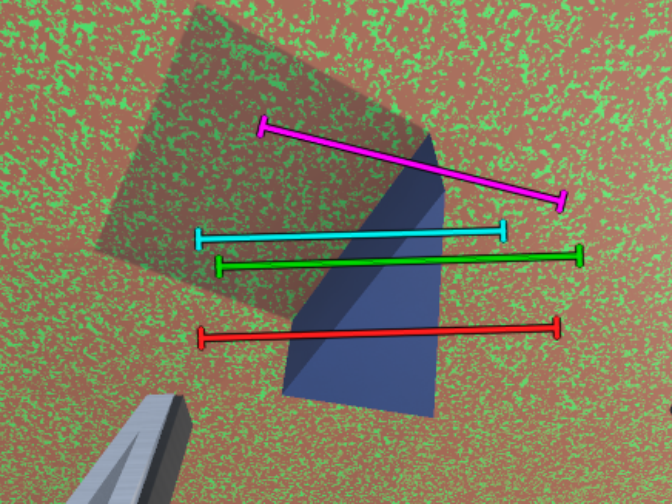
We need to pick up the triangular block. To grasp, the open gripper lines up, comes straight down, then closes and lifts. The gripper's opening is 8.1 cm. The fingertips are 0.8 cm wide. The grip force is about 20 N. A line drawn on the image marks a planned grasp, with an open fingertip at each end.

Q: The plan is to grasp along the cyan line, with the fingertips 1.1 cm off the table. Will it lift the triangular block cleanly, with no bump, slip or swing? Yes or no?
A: Yes
